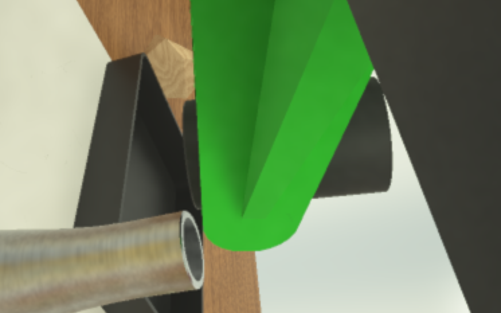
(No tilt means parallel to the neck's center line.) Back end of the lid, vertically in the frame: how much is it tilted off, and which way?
5°, down

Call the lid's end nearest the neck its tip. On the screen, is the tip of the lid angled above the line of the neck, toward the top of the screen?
Yes

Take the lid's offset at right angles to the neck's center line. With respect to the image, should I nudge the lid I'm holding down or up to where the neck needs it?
down

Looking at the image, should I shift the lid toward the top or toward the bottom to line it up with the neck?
Shift it toward the bottom of the image.

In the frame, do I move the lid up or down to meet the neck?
down

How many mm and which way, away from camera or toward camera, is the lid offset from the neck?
3.5 mm toward the camera.

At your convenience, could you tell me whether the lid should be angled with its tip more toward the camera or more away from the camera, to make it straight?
Away

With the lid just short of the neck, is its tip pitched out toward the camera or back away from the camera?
Out toward the camera
